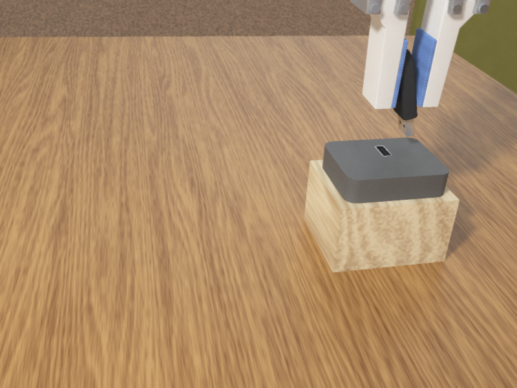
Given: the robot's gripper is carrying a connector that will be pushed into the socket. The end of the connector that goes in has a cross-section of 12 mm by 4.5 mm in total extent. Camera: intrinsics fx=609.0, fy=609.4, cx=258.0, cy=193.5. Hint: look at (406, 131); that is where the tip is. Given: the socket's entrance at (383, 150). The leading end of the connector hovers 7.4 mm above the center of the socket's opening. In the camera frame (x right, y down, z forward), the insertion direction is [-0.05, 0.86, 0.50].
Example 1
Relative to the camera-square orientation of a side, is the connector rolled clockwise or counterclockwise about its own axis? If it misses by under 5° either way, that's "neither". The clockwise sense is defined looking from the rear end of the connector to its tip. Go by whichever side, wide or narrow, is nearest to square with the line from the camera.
Counterclockwise
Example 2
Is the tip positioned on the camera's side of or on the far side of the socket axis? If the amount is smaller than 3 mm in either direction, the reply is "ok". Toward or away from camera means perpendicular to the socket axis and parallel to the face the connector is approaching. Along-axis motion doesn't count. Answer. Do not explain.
Far side
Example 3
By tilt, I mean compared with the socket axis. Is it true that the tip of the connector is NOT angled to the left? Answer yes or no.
yes
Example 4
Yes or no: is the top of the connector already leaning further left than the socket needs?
yes
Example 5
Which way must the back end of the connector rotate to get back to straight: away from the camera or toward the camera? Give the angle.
Away from the camera, 7°
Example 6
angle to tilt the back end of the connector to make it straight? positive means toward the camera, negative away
-7°
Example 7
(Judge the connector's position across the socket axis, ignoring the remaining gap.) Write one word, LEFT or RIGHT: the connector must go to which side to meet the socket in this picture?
LEFT
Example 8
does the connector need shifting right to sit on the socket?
no
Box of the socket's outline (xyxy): [375, 146, 391, 155]
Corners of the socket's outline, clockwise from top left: (375, 146), (383, 146), (391, 155), (383, 155)
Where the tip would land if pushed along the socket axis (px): (404, 143)
